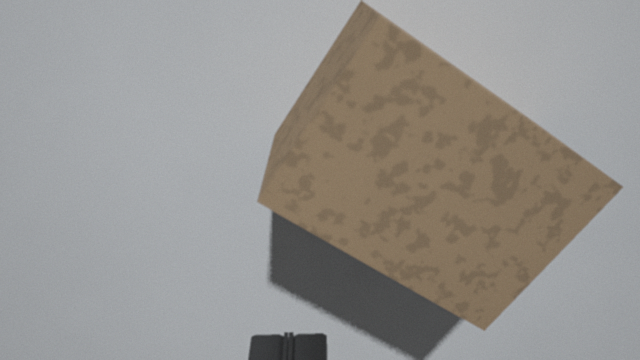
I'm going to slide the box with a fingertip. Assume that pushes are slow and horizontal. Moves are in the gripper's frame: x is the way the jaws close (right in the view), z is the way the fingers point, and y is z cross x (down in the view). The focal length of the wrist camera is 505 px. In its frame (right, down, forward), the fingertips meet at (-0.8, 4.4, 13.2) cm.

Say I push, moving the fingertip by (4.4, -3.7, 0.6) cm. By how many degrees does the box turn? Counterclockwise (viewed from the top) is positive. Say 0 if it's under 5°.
38

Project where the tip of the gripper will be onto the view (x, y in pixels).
(471, 216)

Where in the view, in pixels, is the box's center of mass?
(419, 156)
